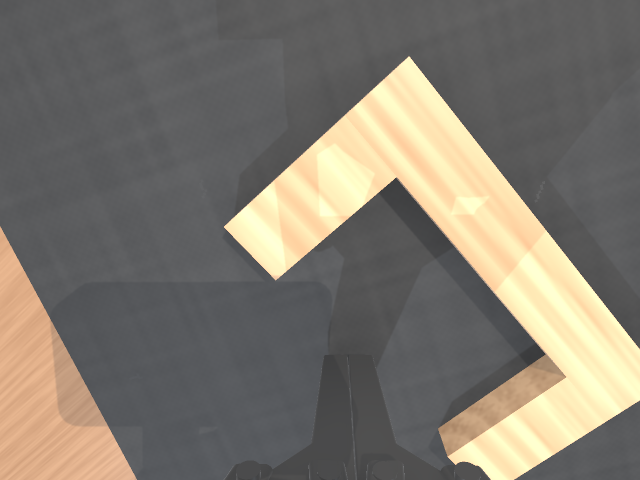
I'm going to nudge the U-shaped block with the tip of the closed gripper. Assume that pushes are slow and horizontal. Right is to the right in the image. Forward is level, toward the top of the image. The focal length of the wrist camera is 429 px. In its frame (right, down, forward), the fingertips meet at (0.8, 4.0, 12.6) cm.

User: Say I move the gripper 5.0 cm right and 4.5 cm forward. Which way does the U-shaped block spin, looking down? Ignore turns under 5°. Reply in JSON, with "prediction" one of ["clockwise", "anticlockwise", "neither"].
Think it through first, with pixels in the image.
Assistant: The push goes from (348, 375) to (543, 226).
In the image, it goes mostly right.
The center of mass is at (470, 281).
The push's line passes through the center of mass.
Pushing right, through the center of mass, slides it with almost no turn.
Answer: {"prediction": "neither"}

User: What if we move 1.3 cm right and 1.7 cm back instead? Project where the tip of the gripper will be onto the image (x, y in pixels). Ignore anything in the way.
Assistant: (389, 426)

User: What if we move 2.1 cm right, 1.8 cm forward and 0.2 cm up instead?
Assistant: (426, 325)
